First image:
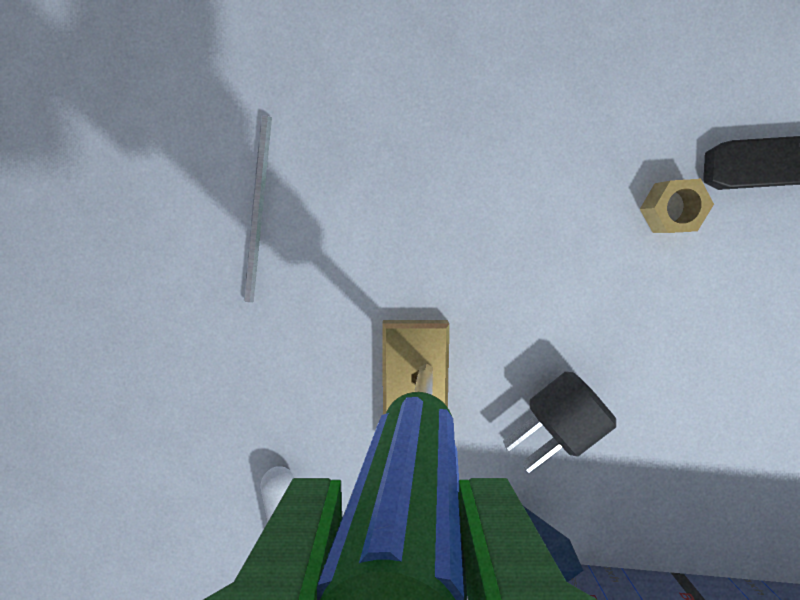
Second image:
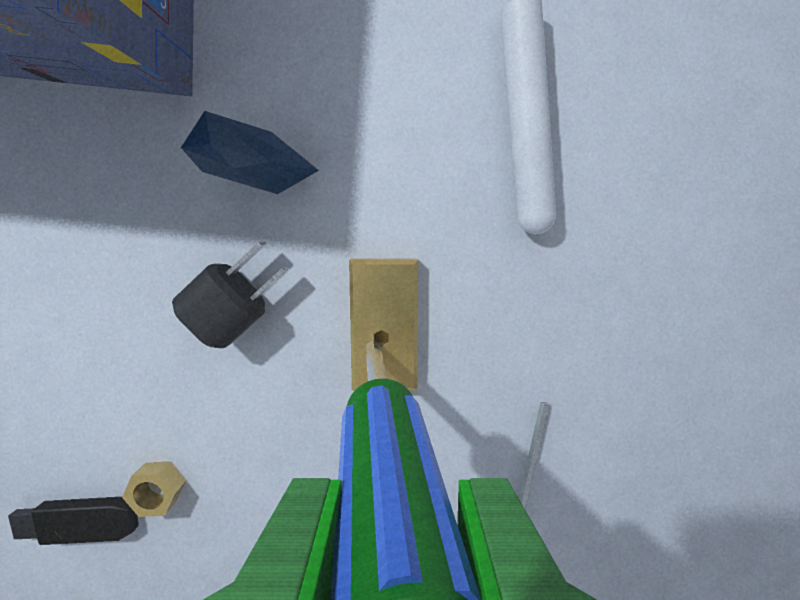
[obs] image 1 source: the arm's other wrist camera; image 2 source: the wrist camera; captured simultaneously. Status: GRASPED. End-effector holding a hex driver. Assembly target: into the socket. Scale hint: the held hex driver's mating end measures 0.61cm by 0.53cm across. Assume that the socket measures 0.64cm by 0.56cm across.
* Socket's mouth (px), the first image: (418, 378)
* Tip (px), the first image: (426, 370)
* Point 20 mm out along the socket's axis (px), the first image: (420, 398)
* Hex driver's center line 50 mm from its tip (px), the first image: (419, 420)
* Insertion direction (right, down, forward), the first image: [0.00, -0.17, 0.99]
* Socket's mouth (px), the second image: (381, 338)
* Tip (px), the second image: (373, 347)
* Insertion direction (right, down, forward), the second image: [0.00, -0.17, 0.99]
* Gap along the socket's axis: 0 mm
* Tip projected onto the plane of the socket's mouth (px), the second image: (373, 346)
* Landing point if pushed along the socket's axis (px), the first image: (426, 370)
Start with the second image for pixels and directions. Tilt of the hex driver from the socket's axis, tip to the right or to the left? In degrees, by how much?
Left, 6.3°
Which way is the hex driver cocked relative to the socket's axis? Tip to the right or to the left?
Left
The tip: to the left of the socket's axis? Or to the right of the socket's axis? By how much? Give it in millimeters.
Left, 2 mm
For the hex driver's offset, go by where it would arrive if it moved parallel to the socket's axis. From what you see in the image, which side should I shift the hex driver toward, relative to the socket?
The right
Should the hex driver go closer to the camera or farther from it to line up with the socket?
Closer
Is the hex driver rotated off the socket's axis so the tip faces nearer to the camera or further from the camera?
Nearer
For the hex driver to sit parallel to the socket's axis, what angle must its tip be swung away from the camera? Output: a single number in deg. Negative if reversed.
1.7
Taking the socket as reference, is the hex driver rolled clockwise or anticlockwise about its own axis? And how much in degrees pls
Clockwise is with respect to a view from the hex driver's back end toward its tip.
0.0°
